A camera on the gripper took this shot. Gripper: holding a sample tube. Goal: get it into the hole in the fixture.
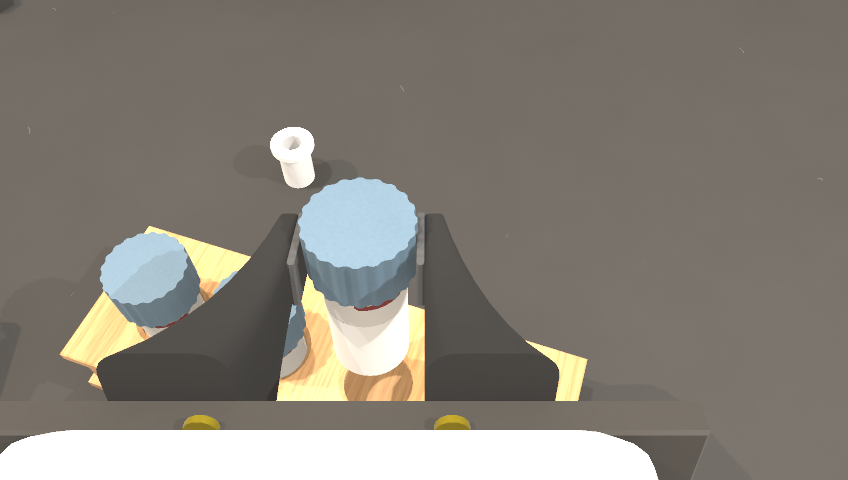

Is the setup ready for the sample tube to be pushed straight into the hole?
No. Swing the sample tube's back end 4 deg to the near side, pivoting on its tip. Shift the sample tube 2 mm to the far side. Then guide it straight in.
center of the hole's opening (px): (378, 380)
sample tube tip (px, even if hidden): (371, 343)
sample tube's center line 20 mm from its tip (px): (367, 300)
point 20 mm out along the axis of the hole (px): (373, 351)
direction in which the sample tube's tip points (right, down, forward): [0.00, 0.62, 0.78]
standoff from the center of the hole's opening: 29 mm
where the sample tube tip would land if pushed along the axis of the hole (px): (378, 387)
